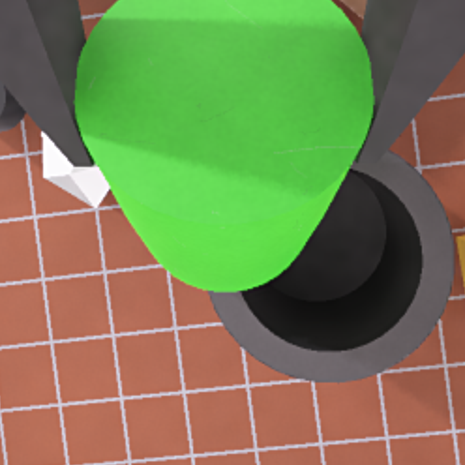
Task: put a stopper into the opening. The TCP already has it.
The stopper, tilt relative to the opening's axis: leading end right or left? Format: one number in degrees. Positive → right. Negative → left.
-3.9
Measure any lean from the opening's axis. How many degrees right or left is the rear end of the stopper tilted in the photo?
3.9° right.
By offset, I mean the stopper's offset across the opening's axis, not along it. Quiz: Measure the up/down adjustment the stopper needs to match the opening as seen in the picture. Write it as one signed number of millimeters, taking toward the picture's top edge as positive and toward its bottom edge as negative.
-9.4 mm
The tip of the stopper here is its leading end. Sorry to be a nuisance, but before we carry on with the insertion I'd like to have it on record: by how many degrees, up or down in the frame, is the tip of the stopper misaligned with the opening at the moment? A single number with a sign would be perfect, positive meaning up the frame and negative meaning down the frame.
-24.5°
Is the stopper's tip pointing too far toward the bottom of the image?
Yes
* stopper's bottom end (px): [225, 206]
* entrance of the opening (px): [327, 259]
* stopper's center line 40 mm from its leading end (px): [223, 85]
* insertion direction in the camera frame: [0.09, -0.01, 1.00]
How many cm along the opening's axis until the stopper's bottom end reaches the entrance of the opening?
Unclear from nearly end-on: about 0.00 to 1.30 cm. A side view would settle it.
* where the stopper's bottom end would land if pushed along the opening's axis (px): [227, 204]
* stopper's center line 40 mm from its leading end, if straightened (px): [196, 235]
